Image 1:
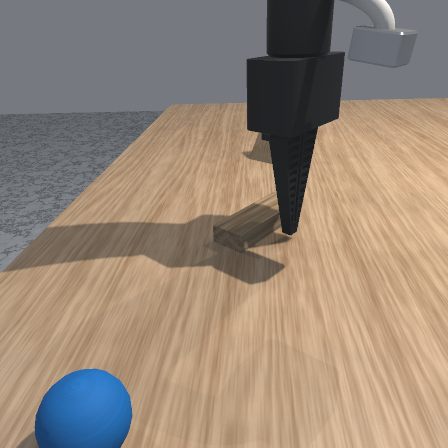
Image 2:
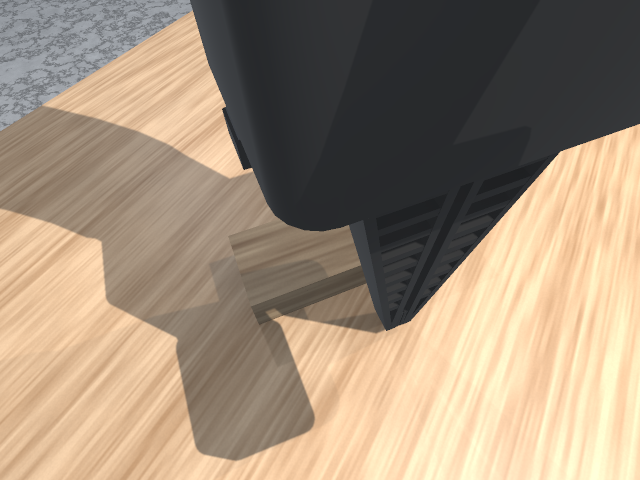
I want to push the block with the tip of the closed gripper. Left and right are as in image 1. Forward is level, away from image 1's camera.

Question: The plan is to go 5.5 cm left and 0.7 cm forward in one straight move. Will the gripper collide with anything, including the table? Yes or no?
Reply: Yes
